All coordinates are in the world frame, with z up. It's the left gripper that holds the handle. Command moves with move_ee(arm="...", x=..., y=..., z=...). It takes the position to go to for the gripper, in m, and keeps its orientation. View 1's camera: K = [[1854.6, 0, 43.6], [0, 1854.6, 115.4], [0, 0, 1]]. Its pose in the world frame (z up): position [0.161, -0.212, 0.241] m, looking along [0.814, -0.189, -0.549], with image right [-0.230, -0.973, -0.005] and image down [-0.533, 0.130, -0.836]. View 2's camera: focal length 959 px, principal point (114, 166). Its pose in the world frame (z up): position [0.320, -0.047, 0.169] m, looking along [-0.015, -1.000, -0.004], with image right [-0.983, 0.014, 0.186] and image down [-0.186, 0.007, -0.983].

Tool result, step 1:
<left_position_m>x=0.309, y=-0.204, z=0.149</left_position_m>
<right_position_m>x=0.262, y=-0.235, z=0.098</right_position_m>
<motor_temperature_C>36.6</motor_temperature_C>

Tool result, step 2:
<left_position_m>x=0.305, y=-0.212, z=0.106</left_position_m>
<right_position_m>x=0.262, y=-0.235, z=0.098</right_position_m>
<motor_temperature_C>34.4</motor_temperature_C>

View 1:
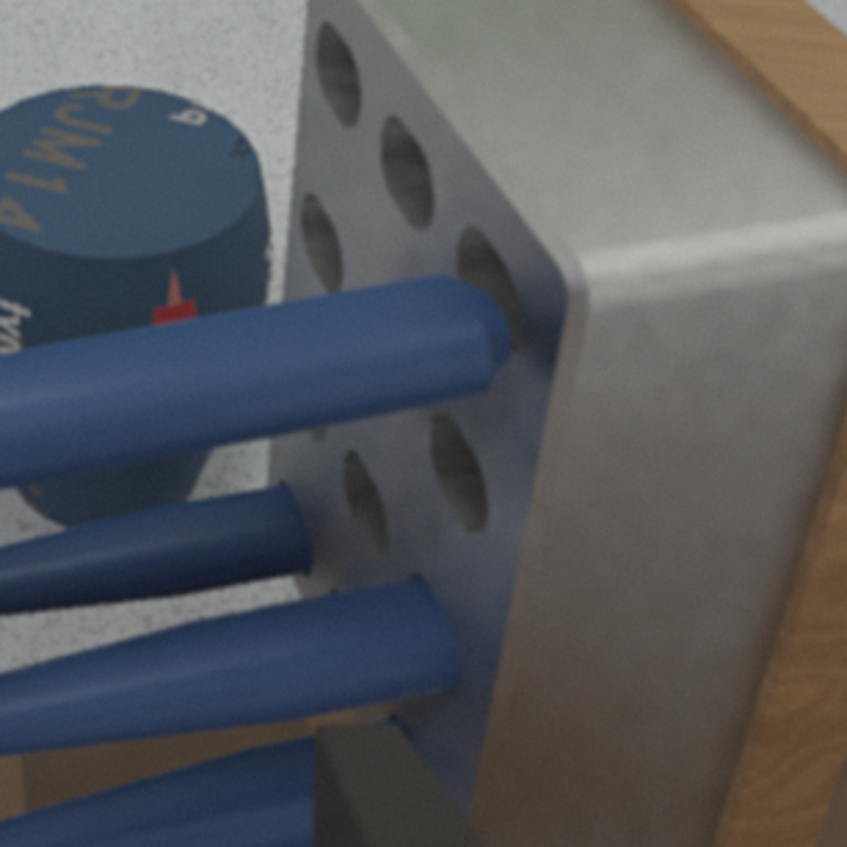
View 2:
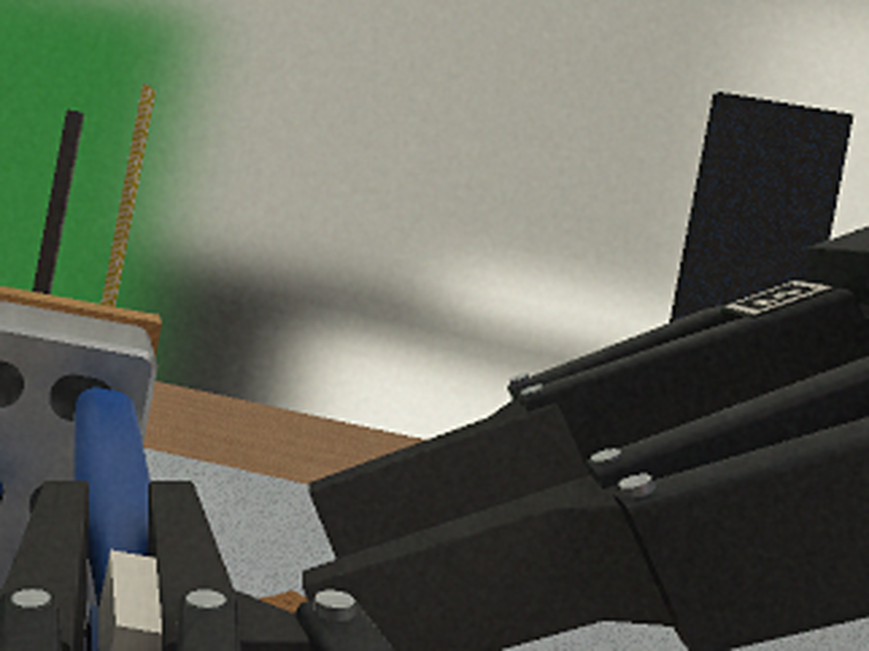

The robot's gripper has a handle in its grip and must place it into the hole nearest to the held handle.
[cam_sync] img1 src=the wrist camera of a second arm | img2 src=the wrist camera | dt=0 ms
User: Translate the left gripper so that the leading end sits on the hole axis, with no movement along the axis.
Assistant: move_ee(arm="left", x=0.311, y=-0.212, z=0.106)
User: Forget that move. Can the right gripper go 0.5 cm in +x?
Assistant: move_ee(arm="right", x=0.267, y=-0.235, z=0.098)
